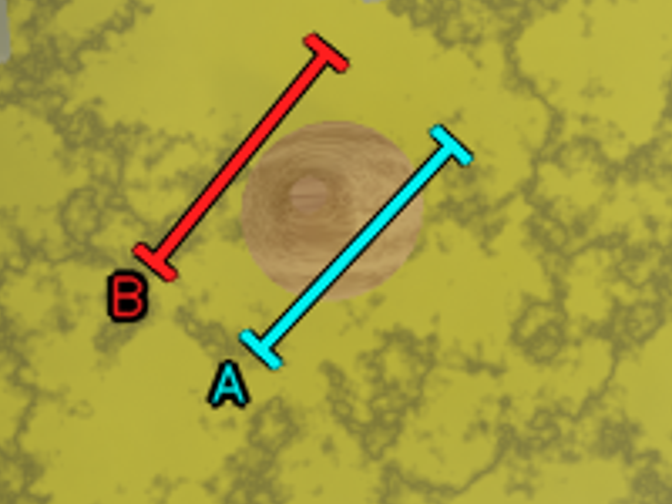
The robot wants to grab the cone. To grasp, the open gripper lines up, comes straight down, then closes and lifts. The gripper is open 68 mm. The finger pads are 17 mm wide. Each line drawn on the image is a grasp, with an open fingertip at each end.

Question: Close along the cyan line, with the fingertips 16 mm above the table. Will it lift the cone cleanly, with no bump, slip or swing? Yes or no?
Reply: No
